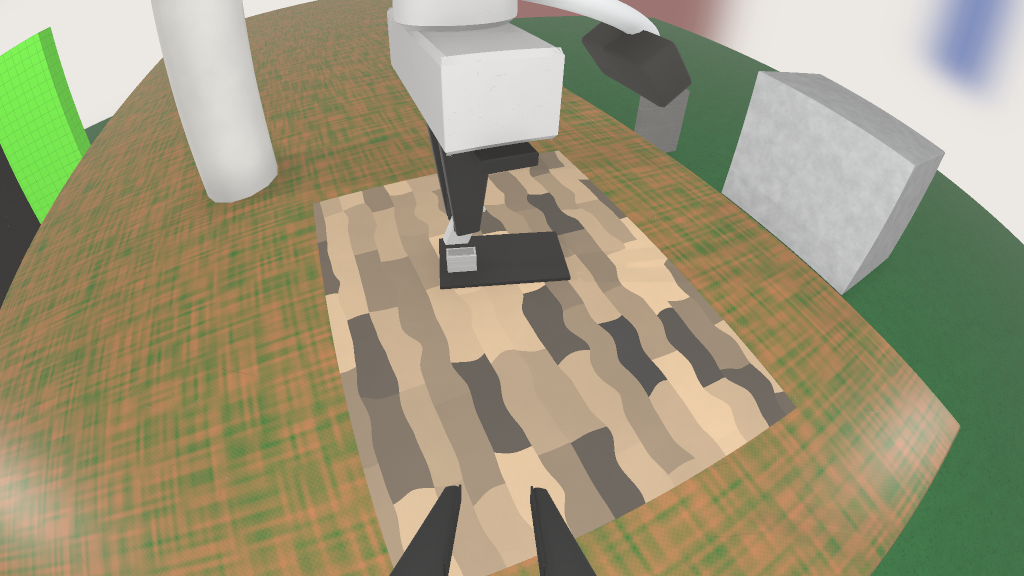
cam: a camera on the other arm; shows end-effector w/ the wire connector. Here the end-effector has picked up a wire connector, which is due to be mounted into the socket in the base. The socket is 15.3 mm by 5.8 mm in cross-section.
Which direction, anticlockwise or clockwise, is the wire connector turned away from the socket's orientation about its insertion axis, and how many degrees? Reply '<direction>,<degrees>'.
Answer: anticlockwise,20

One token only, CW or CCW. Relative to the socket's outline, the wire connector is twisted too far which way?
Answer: CCW

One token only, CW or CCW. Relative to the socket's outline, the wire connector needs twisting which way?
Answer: CW

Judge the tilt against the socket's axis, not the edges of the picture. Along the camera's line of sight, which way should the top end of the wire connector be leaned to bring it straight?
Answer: Away from the camera

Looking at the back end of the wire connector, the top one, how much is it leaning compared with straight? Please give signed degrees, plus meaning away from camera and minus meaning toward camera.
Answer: -7°

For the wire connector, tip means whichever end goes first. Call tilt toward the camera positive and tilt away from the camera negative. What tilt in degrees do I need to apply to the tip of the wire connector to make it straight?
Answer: +7°

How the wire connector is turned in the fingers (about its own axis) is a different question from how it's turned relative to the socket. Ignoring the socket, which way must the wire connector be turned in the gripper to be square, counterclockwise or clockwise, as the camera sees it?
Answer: It must be turned clockwise in the gripper.

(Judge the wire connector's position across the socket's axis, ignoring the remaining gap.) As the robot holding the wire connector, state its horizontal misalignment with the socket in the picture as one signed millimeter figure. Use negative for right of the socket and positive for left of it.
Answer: +3.0 mm

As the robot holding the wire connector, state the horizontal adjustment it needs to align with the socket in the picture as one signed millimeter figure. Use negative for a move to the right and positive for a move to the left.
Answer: -3.0 mm

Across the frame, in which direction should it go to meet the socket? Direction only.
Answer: right

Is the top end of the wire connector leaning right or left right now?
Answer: Right

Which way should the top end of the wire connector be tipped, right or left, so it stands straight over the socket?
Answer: It should be tipped left.
